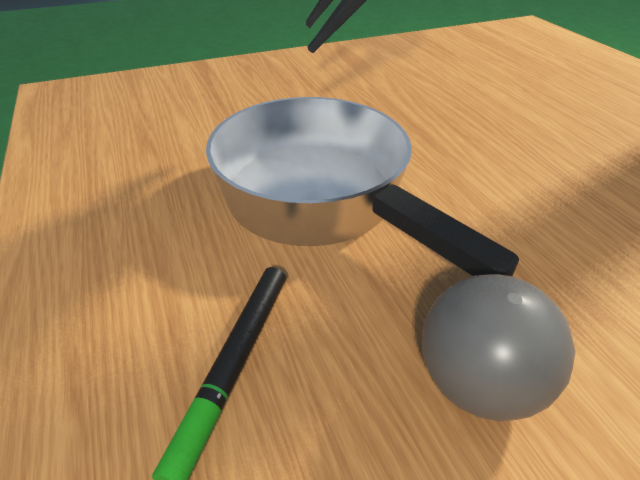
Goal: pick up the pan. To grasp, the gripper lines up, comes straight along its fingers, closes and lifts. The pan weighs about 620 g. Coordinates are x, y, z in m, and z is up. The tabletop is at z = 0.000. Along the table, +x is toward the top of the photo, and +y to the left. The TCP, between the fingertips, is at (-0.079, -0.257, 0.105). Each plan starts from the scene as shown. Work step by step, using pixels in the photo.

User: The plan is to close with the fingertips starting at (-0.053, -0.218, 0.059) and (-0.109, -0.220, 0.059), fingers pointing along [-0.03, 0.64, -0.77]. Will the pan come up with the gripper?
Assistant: Open fingertips: (268, 77) and (265, 103)
Their height above the table: 0.059 m
Way in: clear.
Between the pads: nothing. They close 0.010 m short of it.
Answer: No

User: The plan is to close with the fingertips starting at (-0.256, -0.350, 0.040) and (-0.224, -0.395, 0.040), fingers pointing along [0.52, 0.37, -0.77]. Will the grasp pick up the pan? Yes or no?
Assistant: Open fingertips: (444, 230) and (498, 201)
Their height above the table: 0.040 m
Way in: a finger hits the pan at (453, 231).
Answer: No

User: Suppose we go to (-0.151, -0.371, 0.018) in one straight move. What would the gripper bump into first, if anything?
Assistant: Path of the gripper's tip: (308, 37) to (439, 170)
Height above the table: 0.105 m to 0.018 m
After 0.105 m, a finger hits the pan at (406, 145).
Answer: The pan

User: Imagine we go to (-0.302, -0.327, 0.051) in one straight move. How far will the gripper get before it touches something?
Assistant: Path of the gripper's tip: (308, 37) to (423, 269)
Height above the table: 0.105 m to 0.051 m
After 0.228 m, a finger hits the ball at (446, 295).
Answer: About 0.228 m
